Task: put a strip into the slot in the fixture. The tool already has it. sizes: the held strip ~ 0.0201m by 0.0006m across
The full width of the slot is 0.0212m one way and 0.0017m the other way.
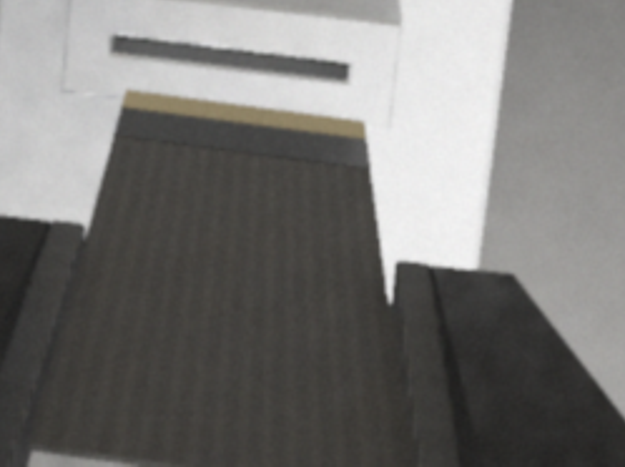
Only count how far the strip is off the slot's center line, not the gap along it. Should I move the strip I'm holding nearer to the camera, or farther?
I should move it nearer.
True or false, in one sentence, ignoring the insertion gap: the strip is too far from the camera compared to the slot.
True, it is too far from the camera.
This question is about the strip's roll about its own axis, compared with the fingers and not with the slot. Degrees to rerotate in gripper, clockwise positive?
-2°
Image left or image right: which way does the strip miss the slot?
Image right
